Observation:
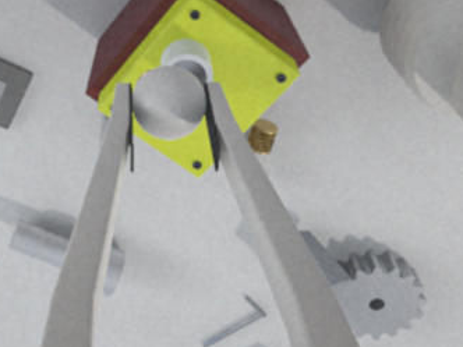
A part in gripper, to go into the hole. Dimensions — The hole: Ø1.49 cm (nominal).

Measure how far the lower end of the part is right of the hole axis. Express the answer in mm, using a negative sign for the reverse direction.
-12.1

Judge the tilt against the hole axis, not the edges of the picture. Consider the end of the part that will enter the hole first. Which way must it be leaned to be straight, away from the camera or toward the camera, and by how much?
Toward the camera, 16°

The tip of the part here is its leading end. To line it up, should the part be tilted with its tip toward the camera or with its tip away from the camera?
Tilt it 16° with its tip toward the camera.

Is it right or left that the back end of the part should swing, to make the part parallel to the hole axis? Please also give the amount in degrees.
10° left

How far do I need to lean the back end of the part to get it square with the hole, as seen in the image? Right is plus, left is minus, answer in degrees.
-10°

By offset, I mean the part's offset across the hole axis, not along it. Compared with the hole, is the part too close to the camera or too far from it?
Too close
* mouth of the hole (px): [186, 77]
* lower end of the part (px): [153, 87]
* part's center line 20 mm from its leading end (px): [163, 97]
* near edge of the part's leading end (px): [152, 69]
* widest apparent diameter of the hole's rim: 40 px
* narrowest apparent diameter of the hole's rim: 36 px
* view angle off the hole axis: 25°
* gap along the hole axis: 10.0 mm
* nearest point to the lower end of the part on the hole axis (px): [187, 89]
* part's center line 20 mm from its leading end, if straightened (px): [153, 113]
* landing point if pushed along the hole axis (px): [154, 75]
